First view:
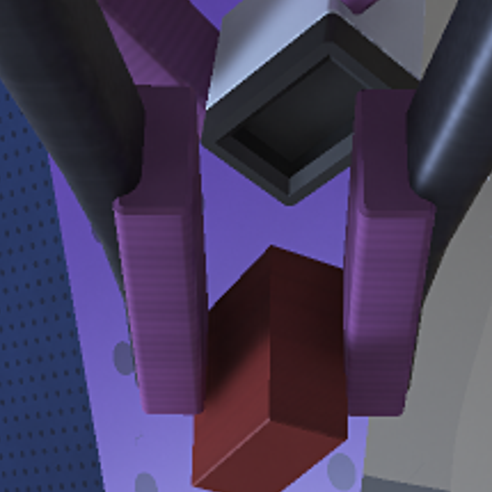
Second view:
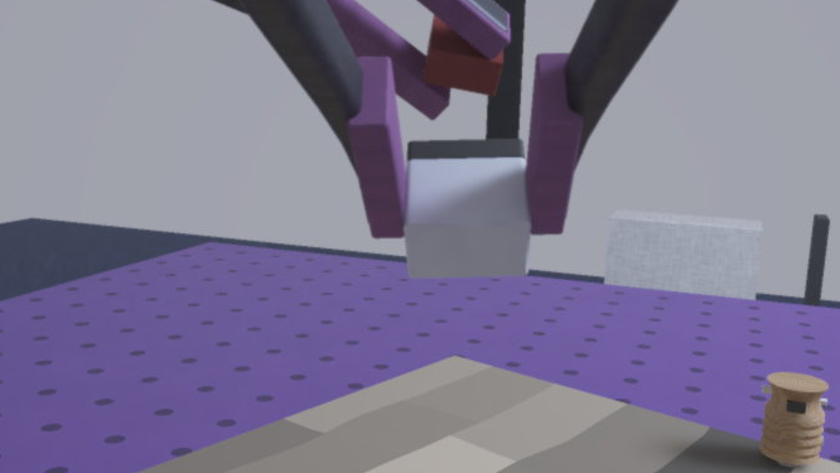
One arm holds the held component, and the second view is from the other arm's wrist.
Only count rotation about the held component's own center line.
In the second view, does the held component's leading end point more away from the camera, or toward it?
toward

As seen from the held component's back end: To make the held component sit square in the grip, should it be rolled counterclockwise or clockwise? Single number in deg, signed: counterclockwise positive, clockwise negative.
+29

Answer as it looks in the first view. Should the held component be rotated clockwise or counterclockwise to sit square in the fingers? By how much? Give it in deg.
29° counterclockwise

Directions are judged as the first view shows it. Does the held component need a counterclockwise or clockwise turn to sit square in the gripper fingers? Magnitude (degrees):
29° counterclockwise

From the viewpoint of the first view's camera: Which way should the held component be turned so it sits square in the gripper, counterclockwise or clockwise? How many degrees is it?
29° counterclockwise
